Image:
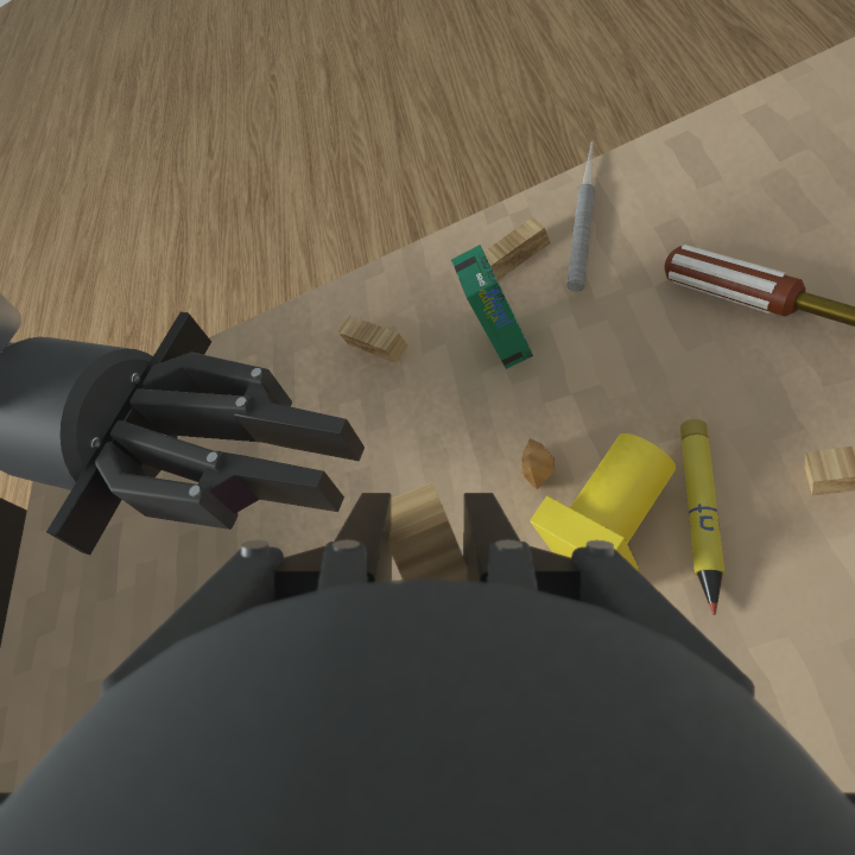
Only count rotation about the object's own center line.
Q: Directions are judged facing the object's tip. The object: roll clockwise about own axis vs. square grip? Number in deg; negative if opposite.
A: +22
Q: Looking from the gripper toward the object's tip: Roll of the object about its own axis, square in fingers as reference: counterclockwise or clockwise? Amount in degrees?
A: Counterclockwise, 22°
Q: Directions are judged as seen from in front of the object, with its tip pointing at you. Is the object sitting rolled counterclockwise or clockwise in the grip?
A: Clockwise
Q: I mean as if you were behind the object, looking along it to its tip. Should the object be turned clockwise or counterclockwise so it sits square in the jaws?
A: Clockwise
